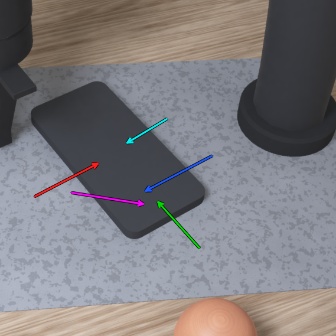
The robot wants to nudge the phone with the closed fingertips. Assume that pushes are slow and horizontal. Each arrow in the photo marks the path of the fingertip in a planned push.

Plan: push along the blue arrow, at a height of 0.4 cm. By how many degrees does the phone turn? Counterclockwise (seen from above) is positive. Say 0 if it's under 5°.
-24
